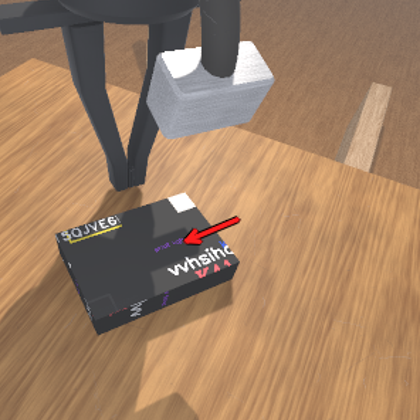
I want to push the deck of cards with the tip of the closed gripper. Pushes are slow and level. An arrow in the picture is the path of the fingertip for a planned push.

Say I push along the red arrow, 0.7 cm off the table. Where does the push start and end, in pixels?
From [237, 219] to [186, 240]

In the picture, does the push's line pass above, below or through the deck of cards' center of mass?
Through it

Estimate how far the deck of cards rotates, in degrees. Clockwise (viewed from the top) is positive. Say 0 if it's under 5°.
0
